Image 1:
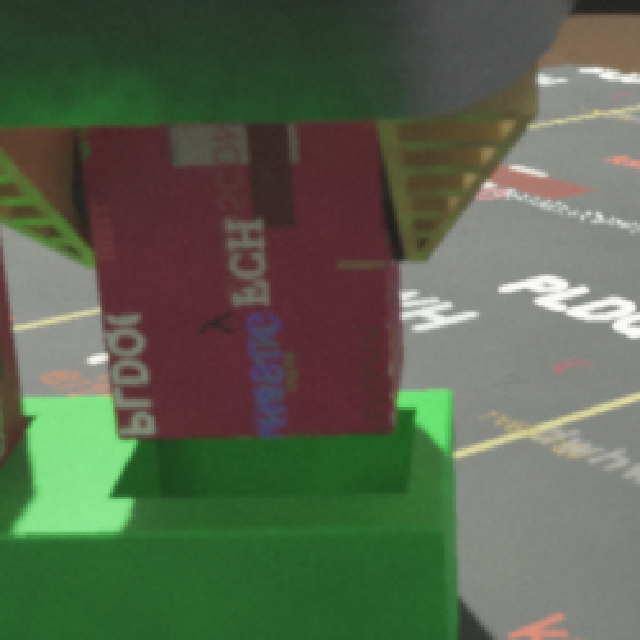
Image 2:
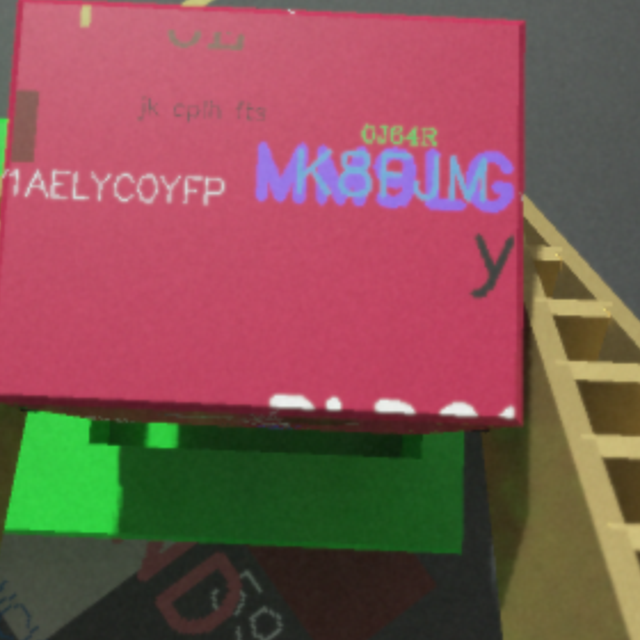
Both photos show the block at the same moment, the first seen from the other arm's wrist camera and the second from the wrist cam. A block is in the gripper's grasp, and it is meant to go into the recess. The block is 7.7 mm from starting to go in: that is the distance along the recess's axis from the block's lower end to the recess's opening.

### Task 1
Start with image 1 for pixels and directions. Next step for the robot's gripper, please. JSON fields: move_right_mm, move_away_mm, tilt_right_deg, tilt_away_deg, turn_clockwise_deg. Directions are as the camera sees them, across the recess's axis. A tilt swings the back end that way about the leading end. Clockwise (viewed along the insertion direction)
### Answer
{"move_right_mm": -0.2, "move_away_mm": -1.1, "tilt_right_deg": 0, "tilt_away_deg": 0, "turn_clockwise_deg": 0}

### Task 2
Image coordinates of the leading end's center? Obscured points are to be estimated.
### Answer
(269, 400)

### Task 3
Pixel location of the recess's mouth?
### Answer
(271, 450)

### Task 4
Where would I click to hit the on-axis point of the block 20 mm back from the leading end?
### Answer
(258, 272)

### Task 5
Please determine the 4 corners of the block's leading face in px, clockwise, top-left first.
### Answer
(161, 369), (400, 363), (390, 434), (122, 441)

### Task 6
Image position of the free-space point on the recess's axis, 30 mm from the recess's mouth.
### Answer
(257, 258)

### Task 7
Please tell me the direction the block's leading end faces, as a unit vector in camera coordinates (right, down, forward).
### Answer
[0.02, 0.92, 0.39]

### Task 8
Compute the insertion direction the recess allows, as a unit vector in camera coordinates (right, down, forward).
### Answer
[0.02, 0.92, 0.38]

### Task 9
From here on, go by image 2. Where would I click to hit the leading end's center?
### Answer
(262, 301)

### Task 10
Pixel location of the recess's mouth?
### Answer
(261, 317)

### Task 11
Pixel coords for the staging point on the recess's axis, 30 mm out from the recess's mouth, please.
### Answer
(263, 284)

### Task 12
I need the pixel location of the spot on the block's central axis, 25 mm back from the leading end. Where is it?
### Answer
(262, 271)

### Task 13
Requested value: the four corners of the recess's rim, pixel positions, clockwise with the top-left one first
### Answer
(107, 181), (427, 196), (421, 459), (88, 444)

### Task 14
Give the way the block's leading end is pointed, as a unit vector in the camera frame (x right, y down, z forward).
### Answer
[-0.01, 0.17, 0.99]

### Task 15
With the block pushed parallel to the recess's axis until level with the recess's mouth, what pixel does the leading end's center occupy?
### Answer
(262, 309)

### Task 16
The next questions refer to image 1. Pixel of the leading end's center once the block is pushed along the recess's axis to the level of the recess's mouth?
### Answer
(272, 447)
